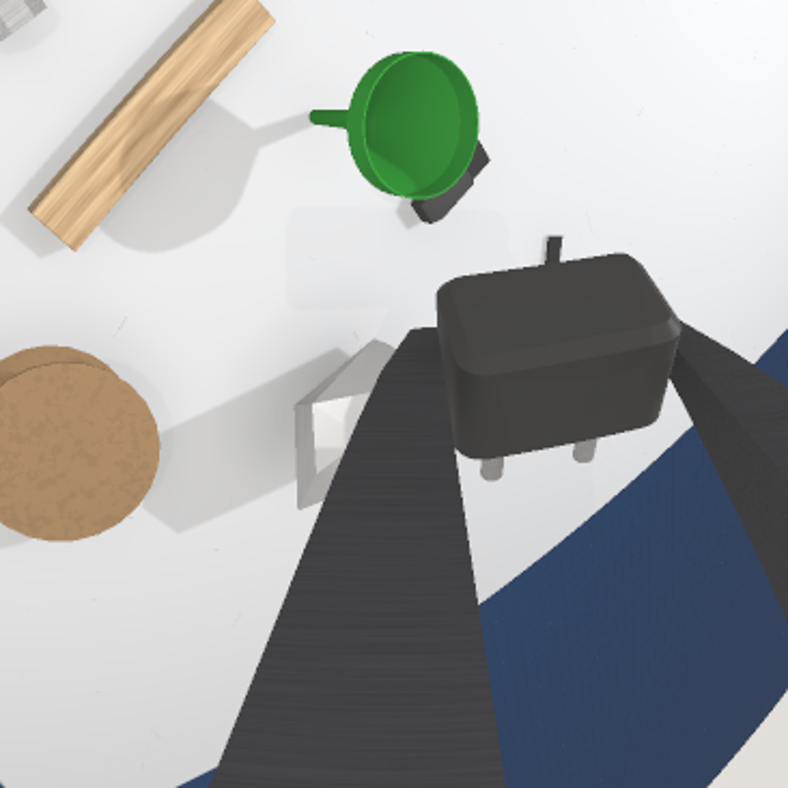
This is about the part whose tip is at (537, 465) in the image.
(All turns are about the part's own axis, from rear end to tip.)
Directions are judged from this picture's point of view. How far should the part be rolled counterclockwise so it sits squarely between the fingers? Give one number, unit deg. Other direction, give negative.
-8
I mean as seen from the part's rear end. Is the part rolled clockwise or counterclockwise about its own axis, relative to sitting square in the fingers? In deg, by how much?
counterclockwise, 8 deg
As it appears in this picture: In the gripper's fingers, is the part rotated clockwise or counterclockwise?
counterclockwise
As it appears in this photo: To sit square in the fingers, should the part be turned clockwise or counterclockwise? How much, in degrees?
clockwise, 8 deg
